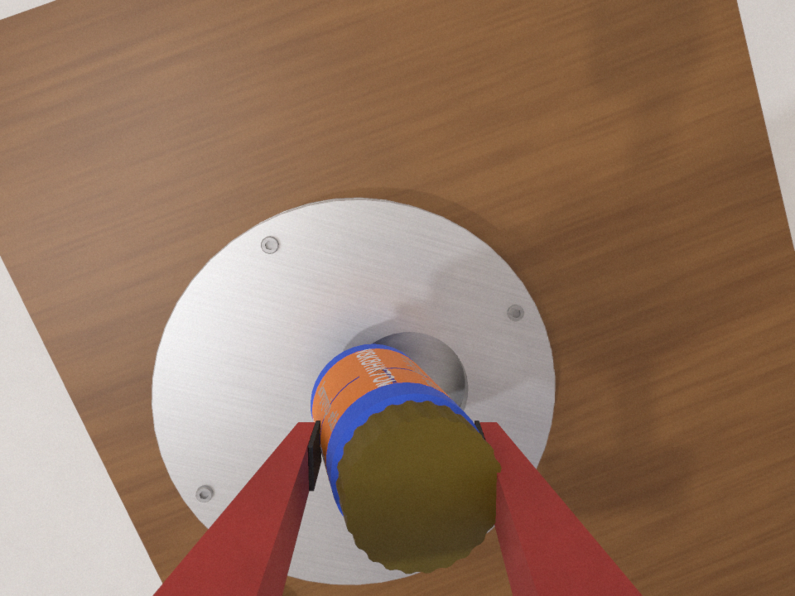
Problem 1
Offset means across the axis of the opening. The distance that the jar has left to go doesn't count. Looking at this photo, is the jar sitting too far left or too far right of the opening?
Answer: It's sitting too far left.
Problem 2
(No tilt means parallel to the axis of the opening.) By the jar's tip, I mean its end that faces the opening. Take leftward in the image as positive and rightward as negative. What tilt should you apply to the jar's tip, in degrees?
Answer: -6.9°
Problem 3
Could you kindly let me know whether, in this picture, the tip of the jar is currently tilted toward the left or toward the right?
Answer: The tip is tilted toward the left.
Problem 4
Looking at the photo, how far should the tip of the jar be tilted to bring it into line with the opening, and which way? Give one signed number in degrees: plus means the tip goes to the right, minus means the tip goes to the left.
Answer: 6.9°
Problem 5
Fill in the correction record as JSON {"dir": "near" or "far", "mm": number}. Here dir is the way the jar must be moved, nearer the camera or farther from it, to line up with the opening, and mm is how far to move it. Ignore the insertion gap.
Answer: {"dir": "far", "mm": 6.6}
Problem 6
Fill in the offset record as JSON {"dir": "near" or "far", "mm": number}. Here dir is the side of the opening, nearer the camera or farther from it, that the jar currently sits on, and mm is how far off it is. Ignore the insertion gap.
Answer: {"dir": "near", "mm": 6.6}
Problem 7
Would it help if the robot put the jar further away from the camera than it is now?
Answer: Yes
